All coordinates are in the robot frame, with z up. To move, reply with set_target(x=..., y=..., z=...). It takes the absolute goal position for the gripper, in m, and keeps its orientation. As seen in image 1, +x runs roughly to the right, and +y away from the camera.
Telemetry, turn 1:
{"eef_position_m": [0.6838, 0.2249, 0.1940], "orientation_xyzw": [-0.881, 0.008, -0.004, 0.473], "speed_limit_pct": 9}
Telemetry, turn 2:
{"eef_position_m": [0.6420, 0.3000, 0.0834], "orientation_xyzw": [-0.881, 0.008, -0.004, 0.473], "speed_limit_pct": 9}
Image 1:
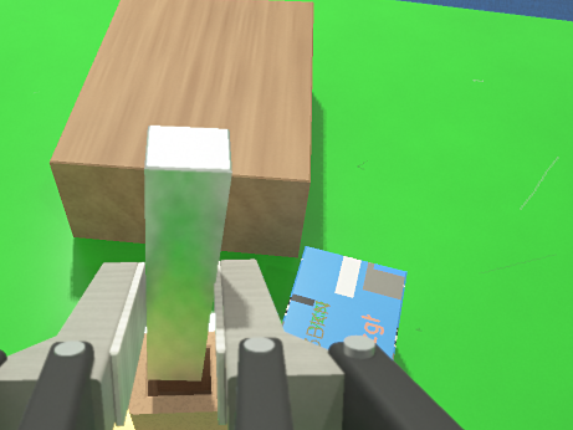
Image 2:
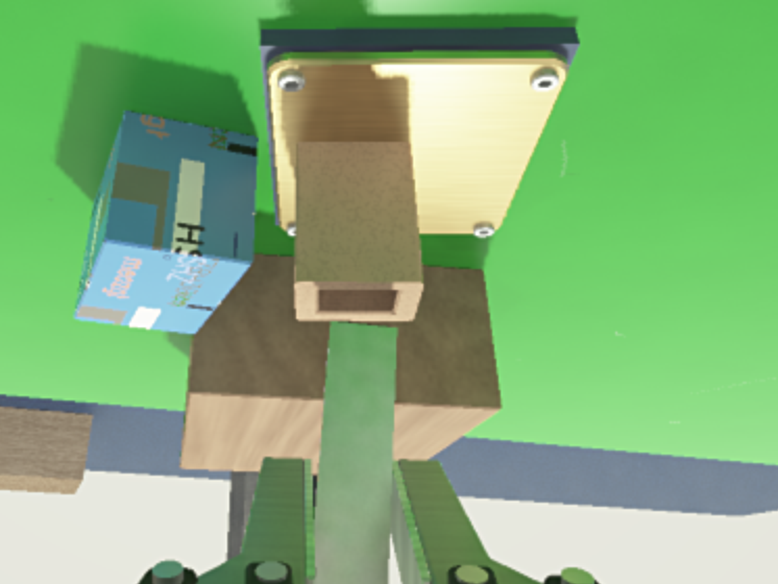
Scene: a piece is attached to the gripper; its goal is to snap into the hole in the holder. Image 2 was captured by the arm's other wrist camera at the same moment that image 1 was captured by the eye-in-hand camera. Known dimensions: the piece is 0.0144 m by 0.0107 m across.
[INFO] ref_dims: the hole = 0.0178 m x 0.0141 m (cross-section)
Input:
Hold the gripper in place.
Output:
set_target(x=0.6420, y=0.3000, z=0.0834)

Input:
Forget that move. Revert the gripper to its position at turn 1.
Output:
set_target(x=0.6838, y=0.2249, z=0.1940)
